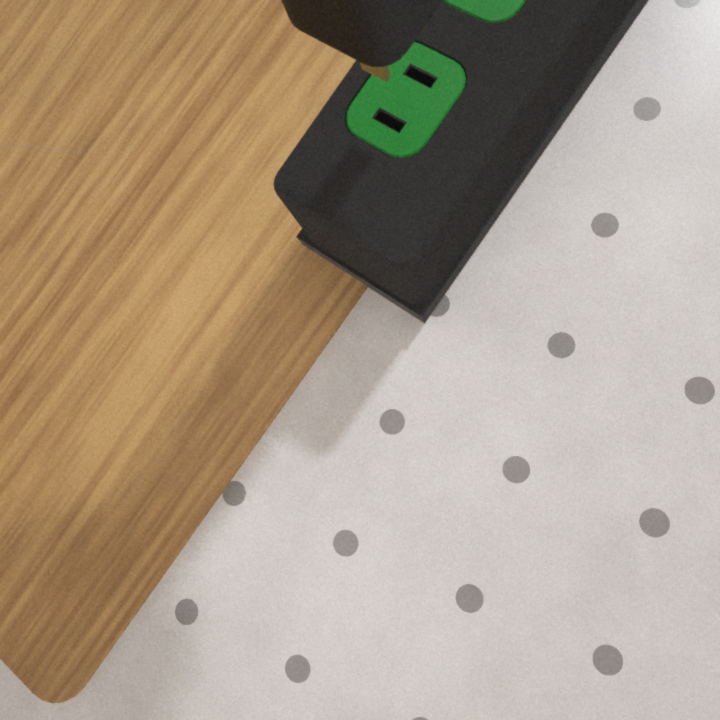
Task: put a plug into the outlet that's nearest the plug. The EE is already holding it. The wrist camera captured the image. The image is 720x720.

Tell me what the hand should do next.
It's lined up and straight, so push it straight in.
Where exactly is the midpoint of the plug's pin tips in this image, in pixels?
(394, 48)
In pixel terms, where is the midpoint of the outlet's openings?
(404, 98)
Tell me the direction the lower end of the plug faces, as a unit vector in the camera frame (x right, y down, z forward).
[0.20, 0.16, 0.97]
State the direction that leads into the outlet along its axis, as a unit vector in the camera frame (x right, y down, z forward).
[0.20, 0.16, 0.97]
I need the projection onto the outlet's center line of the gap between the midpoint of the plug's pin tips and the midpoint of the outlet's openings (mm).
17.0 mm
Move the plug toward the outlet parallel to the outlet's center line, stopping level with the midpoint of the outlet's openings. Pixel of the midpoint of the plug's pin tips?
(404, 98)
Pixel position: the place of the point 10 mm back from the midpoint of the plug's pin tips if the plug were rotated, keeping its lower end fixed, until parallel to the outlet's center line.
(386, 12)
